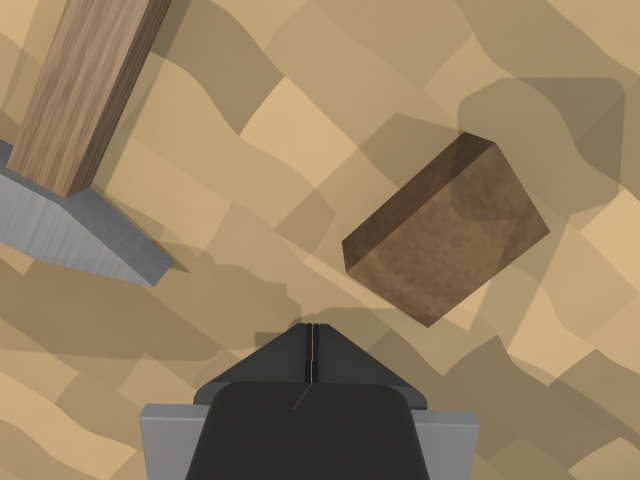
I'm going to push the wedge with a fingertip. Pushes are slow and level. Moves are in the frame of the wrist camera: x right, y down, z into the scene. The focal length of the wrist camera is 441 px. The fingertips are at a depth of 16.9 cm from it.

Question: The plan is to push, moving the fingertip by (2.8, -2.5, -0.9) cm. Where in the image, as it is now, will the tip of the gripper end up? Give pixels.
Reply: (389, 276)

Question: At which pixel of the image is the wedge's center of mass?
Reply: (439, 231)

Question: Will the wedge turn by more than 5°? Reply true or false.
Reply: false

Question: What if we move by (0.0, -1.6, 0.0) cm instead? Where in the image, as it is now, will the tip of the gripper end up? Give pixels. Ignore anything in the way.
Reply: (313, 300)
